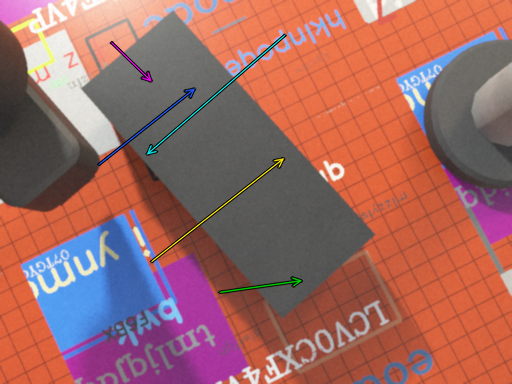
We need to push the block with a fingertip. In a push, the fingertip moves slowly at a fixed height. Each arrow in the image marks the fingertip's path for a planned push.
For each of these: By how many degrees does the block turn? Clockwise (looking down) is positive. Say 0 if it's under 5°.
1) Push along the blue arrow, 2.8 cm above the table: 30
